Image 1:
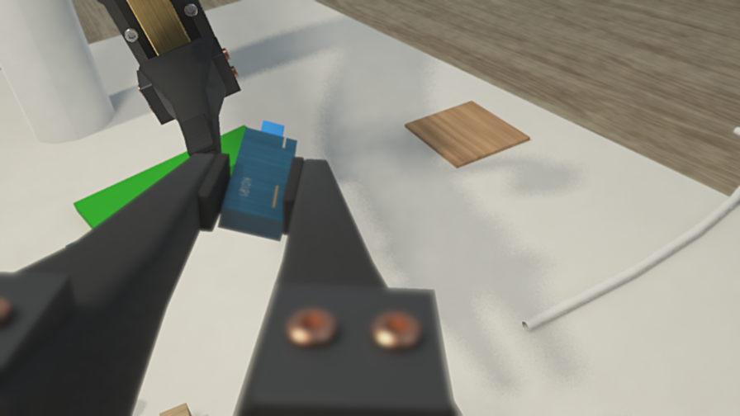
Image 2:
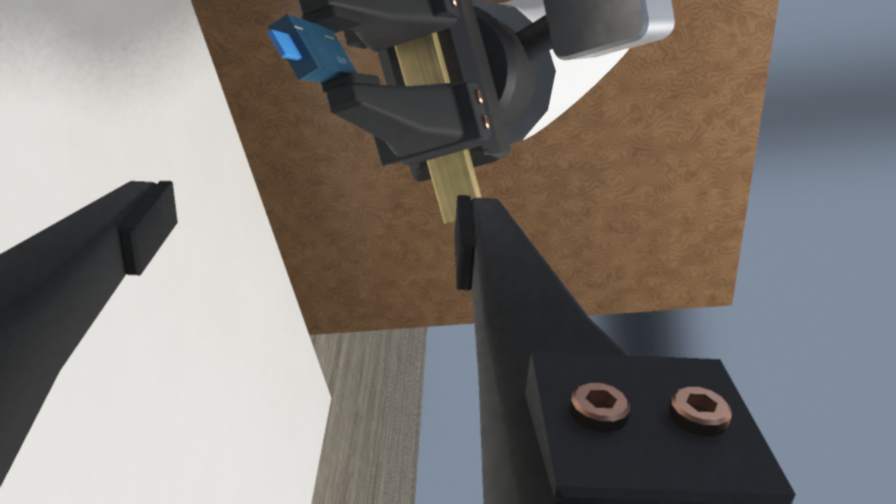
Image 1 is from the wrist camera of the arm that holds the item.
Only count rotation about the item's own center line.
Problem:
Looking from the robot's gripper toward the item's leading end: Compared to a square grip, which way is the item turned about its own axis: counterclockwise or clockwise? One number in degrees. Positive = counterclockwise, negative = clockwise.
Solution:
-14.2

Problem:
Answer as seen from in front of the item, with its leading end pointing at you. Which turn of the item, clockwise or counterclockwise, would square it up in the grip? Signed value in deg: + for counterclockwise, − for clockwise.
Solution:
-14.2
